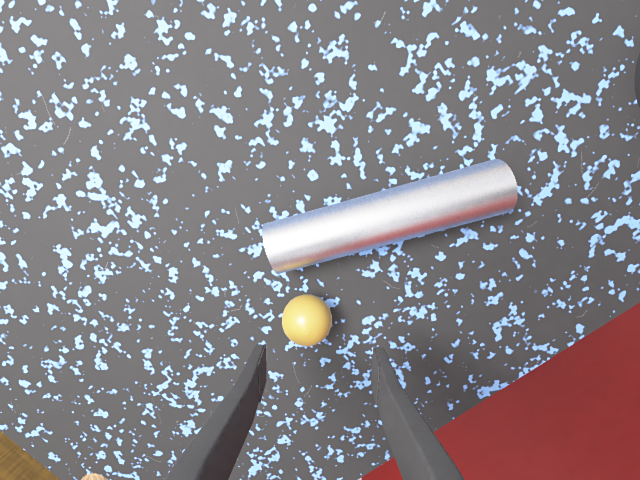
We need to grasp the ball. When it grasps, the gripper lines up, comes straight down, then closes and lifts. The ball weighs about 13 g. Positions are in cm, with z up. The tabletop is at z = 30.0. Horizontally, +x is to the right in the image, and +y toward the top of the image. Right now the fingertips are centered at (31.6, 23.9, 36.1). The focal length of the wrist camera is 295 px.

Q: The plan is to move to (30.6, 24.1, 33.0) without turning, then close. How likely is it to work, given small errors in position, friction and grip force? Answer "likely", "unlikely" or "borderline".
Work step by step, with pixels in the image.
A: Open fingertips: (260, 331) and (349, 333)
Their height above the table: 3.0 cm
Way in: clear.
The fingers overlap it by 0.5 cm from their tips.
They meet a corner or a slope.
That's too steep for friction to hold.
Answer: unlikely

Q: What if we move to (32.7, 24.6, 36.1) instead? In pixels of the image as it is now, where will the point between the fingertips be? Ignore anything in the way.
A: (339, 352)

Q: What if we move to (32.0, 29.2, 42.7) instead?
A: (329, 343)

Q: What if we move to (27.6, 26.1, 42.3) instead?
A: (200, 419)

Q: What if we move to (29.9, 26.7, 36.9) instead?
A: (286, 324)
